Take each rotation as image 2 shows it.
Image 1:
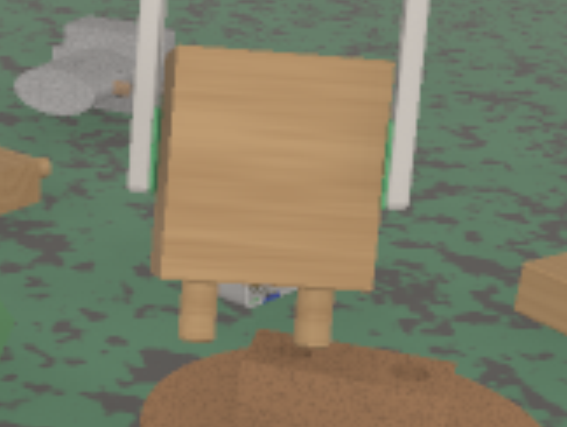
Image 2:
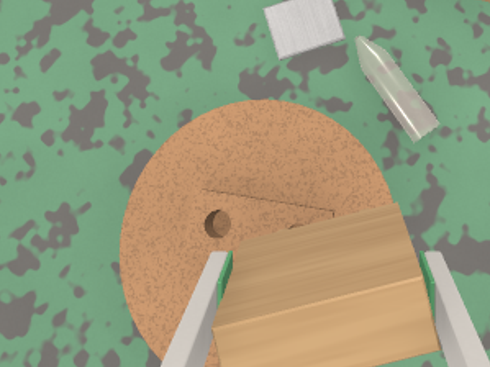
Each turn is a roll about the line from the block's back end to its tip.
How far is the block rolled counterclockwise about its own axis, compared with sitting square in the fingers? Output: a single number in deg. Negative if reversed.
14
